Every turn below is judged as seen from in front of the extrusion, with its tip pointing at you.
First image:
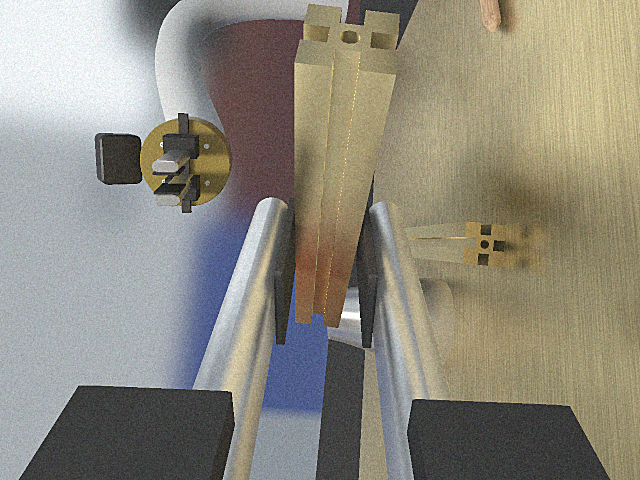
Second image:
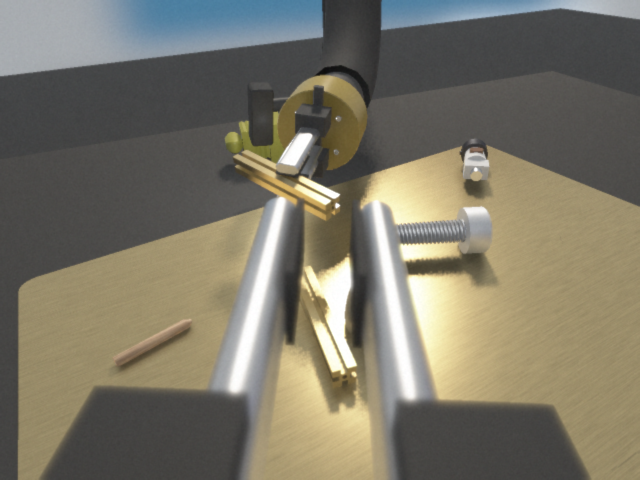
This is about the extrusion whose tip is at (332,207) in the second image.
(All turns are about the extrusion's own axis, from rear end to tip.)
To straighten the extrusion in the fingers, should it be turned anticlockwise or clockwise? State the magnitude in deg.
5.0° clockwise

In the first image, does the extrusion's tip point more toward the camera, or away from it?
away
